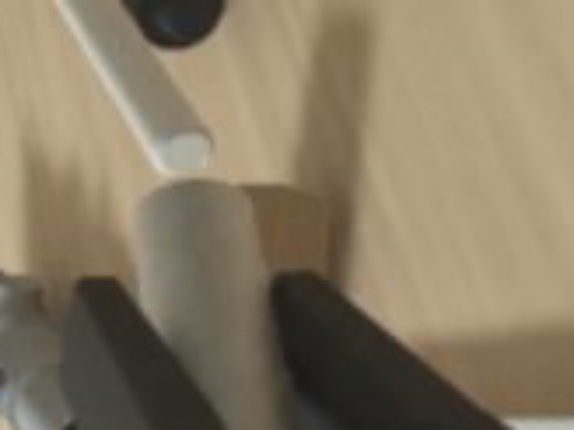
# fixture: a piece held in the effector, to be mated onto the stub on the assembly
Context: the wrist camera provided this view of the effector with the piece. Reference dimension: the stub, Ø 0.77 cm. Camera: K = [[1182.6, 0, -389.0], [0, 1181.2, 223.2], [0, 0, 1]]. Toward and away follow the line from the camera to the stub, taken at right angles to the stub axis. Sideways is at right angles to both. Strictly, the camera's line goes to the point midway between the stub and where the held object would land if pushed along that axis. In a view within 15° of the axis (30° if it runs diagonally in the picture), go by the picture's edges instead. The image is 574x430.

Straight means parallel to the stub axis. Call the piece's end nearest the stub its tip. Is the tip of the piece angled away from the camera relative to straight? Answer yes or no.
no
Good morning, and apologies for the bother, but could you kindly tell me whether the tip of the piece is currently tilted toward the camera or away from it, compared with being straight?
Toward
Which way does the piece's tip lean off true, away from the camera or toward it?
Toward
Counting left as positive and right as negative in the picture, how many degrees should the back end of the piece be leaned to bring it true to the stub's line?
-15.3°
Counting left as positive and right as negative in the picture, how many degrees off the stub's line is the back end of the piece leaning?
15.3°
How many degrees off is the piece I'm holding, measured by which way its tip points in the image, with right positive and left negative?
15.3°
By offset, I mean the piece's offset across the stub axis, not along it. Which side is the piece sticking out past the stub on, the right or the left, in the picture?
left
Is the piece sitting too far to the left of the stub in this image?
Yes
